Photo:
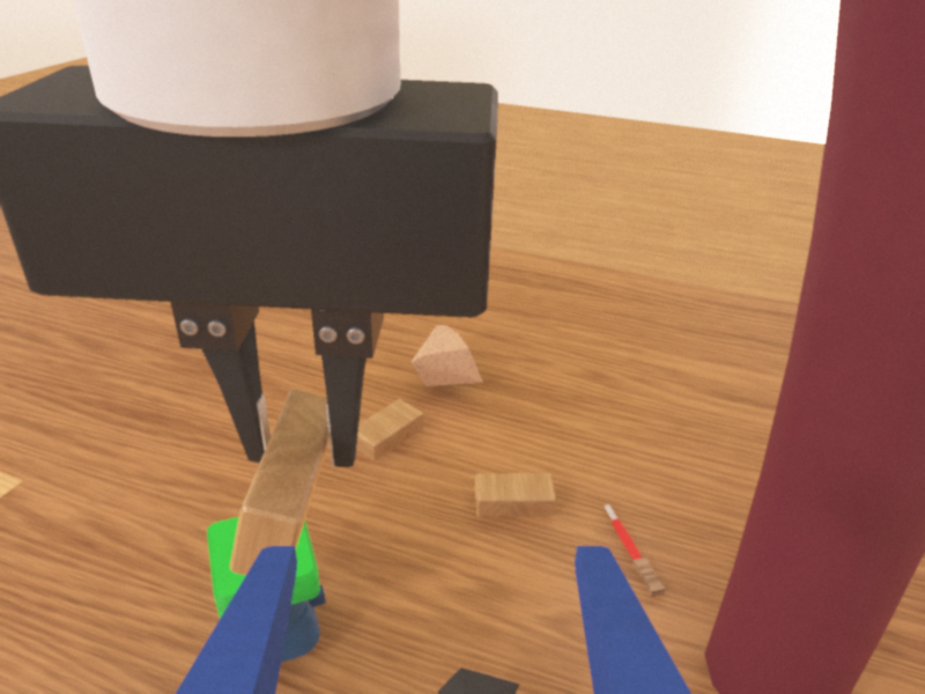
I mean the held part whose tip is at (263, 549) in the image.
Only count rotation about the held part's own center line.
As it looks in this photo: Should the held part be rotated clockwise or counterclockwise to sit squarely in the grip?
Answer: Counterclockwise
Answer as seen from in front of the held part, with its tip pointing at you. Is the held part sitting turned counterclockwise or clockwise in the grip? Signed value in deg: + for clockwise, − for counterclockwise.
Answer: 15
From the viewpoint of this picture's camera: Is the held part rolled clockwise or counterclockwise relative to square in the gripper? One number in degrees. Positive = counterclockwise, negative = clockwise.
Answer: -15
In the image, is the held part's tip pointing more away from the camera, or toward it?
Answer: Toward
